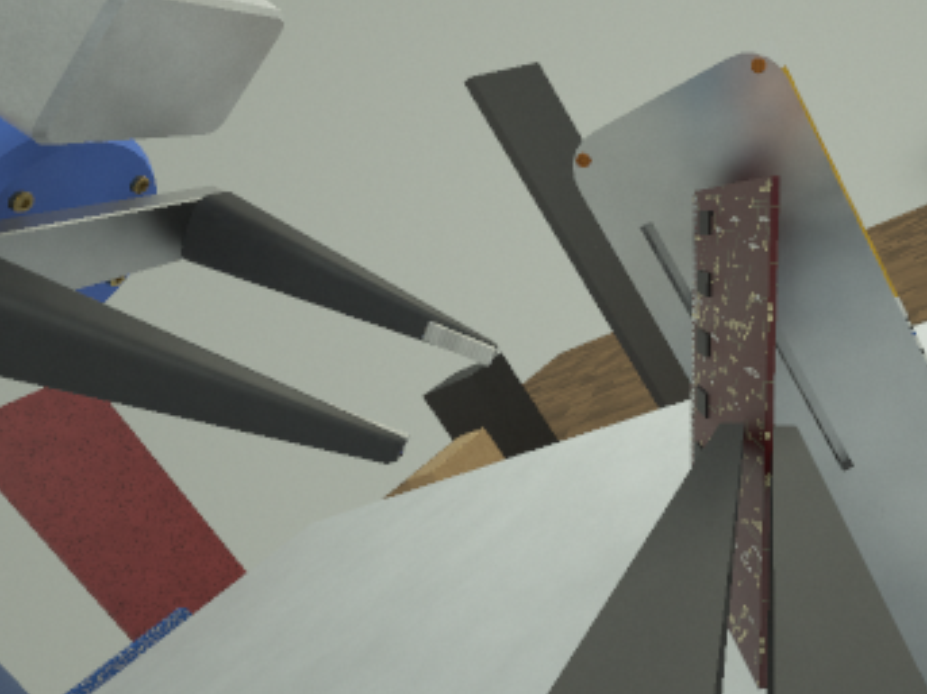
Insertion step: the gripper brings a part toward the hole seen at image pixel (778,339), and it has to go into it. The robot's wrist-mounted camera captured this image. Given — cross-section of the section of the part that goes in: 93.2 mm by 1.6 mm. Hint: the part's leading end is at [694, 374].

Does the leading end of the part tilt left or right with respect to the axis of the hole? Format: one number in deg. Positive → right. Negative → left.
-17
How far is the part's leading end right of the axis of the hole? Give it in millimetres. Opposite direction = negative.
-21.0
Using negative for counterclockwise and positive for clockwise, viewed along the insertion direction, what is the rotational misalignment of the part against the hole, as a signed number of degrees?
+30°
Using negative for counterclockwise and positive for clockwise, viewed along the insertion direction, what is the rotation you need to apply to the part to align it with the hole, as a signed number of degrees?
-30°
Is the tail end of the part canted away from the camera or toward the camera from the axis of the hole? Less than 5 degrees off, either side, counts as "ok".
Toward
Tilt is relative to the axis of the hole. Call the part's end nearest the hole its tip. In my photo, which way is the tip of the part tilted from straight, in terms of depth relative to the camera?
Away from the camera
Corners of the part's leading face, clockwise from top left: [693, 200], [699, 200], [694, 540], [688, 540]
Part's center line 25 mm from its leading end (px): [718, 395]
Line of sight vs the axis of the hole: 19 degrees
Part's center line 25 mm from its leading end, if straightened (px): [680, 415]
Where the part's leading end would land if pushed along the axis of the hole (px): [707, 336]
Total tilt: 22 degrees
